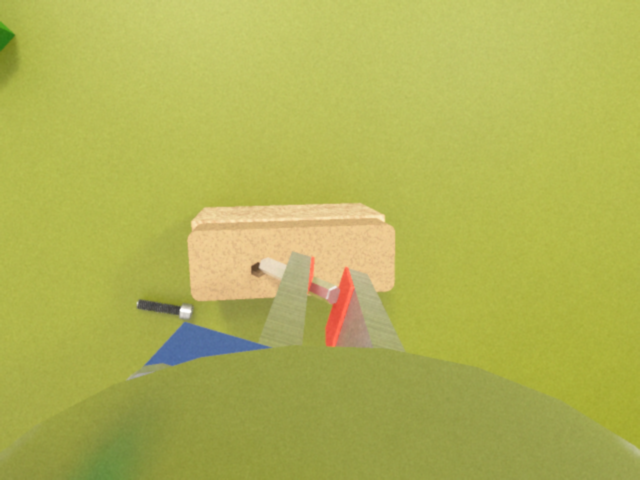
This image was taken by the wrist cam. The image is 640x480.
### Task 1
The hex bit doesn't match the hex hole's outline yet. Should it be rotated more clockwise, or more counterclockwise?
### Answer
It should be rotated more counterclockwise.
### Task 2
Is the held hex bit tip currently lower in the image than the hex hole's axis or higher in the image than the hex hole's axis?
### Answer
higher
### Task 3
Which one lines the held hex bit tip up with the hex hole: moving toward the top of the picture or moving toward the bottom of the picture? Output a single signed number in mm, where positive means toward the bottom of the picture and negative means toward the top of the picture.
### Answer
3.2
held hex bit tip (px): [265, 264]
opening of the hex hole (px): [258, 269]
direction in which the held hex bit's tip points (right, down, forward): [-0.56, -0.17, 0.81]
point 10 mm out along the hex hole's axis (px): [258, 276]
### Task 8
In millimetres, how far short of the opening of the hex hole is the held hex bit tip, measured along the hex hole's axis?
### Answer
Unclear when looking along the axis: roughly 0 to 17 mm. A side view would settle it.
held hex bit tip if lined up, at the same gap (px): [258, 272]
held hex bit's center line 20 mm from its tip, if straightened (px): [266, 277]
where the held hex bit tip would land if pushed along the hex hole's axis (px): [265, 262]
